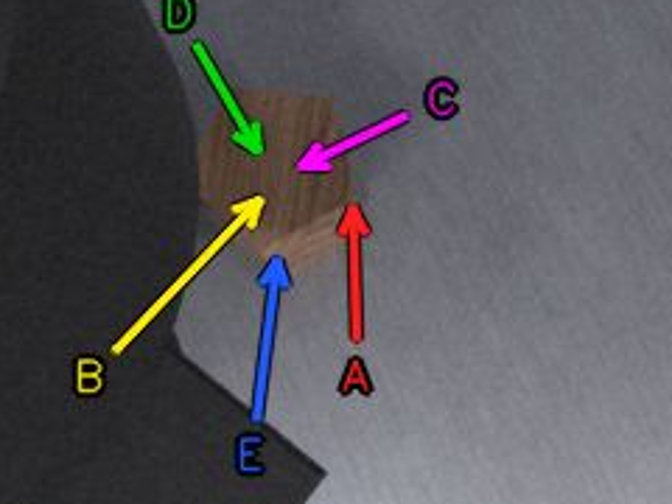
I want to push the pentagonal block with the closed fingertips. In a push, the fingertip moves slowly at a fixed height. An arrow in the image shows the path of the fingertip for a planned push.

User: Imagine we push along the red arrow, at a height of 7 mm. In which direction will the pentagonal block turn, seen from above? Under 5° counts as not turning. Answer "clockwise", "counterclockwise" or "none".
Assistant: counterclockwise
